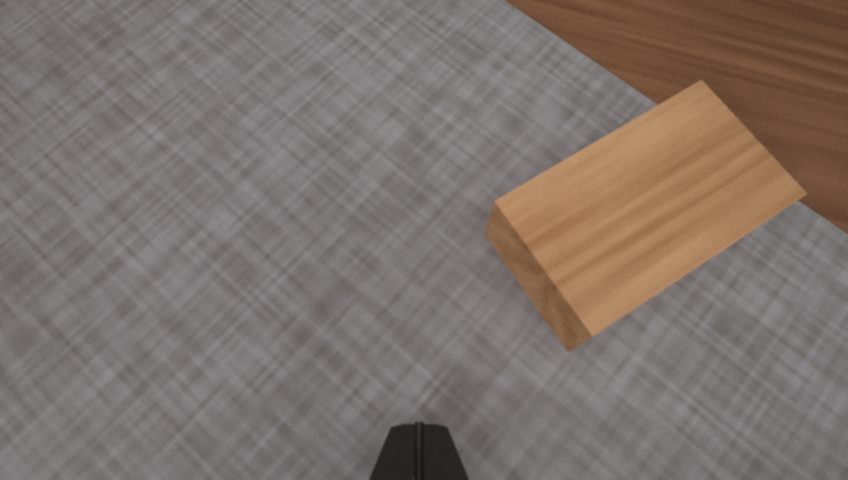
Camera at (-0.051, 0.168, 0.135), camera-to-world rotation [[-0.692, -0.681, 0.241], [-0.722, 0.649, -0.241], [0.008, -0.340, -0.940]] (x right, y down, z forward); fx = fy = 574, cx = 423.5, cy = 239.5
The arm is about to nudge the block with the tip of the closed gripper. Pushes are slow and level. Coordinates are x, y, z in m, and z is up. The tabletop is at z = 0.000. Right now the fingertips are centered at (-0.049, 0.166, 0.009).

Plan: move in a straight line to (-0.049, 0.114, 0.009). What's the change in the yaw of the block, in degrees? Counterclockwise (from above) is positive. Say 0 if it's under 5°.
0
